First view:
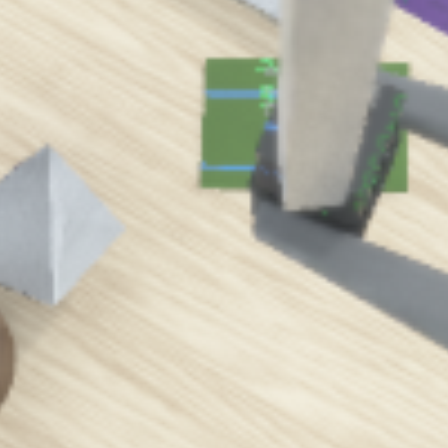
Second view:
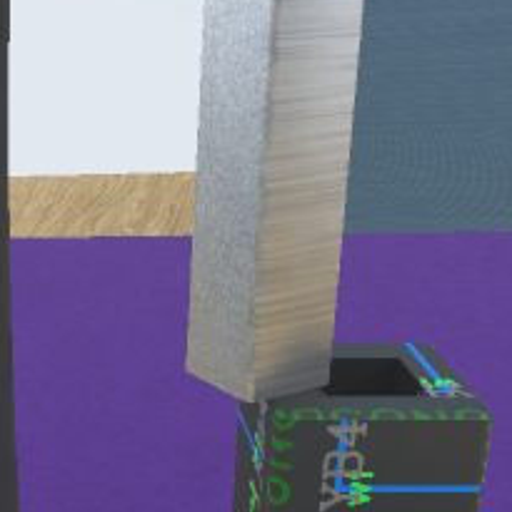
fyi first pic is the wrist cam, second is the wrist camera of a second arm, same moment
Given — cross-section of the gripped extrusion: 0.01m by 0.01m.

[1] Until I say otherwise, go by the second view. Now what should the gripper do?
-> Roll the gripped extrusion 29.3° clockwise, as seen from its back end. Shift the gripped extrusion 10 mm right and 3 mm away from the camera. Then guide it straight in.
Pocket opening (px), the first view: (332, 122)
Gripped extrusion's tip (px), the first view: (311, 177)
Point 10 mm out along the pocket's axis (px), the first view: (335, 102)
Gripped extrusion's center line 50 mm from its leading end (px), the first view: (324, 72)
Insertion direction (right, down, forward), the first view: [-0.07, 0.29, 0.95]
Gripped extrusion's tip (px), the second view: (256, 376)
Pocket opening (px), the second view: (360, 376)
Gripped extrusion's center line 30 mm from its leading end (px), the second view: (278, 58)
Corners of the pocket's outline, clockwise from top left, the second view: (295, 357), (399, 357), (430, 396), (317, 396)
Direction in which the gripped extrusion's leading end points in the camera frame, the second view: [0.00, 0.94, 0.35]
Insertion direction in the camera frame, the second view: [0.00, 0.94, 0.35]
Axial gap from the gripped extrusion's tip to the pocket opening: 0 mm
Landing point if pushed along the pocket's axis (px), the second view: (256, 377)
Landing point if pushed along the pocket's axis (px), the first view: (311, 177)

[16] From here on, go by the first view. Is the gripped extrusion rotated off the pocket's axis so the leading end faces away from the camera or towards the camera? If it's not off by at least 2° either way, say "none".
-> none

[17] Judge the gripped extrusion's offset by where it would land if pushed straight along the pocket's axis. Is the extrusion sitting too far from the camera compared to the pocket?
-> No

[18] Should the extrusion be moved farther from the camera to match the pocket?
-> Yes
